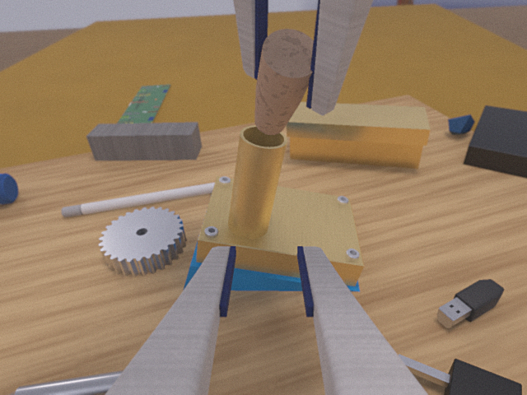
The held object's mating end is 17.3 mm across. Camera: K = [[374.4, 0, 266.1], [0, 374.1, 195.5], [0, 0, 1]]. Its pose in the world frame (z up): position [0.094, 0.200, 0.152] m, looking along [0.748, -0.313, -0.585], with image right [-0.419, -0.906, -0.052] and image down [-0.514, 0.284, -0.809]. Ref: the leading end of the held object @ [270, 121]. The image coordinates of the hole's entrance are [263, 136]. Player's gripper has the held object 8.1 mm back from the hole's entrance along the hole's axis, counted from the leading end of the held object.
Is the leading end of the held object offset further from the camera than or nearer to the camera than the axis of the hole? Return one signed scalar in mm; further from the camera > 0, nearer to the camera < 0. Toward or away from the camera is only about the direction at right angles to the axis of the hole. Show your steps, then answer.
Tip at [270, 121], hole at [263, 136]
Gap along the axis ≈ 8.1 mm
Pushed straight in, it lands at [267, 138]
Its miss has a component of 1.1 px nearer to the camera
Scale that way ≈ 1.08 px/mm
Offset = 1.1 / 1.08 = 1.0 mm
Answer: -1.0

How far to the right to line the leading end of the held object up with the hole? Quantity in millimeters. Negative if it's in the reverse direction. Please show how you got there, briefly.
Tip at [270, 121], hole at [263, 136]
Gap along the axis ≈ 8.1 mm
Pushed straight in, it lands at [267, 138]
Its miss has a component of 3.6 px to the right
Scale that way ≈ 2.33 px/mm
Offset = 3.6 / 2.33 = 1.5 mm
Answer: -1.5

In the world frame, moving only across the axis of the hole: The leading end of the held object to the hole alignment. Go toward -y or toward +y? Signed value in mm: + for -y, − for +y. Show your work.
Move to the right ≈ -1.6 mm, along [-0.48, -0.85, -0.21]
Move further from the camera ≈ 1.0 mm, along [0.87, -0.49, -0.01]
y: -1.6 × -0.85 + 1.0 × -0.49 = 0.9 mm
Answer: -0.9

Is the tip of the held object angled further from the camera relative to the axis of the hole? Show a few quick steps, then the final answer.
If it were straight, the held object would be seen about 65° from end-on
It's seen about 31° from end-on
Its rear end leans 65 - 31 = 34° nearer to the camera, so its tip points further from the camera
Answer: yes

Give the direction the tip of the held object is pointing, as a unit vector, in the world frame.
[0.60, -0.07, -0.80]

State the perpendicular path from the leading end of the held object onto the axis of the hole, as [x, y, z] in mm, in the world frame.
[1.6, 0.8, 0.3]

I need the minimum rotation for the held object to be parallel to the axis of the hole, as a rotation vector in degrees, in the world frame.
[13, 31, 7]

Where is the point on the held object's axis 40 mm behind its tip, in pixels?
[290, 57]

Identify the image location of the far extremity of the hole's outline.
[265, 127]

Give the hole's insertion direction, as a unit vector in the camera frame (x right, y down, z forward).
[-0.16, 0.79, 0.59]

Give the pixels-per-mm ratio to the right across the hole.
2.3

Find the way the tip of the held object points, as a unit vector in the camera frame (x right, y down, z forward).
[-0.15, 0.31, 0.94]

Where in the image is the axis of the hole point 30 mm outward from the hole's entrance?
[276, 67]

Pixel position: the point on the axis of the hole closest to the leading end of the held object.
[266, 119]

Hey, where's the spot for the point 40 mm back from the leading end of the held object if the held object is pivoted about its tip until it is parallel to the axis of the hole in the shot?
[289, 17]
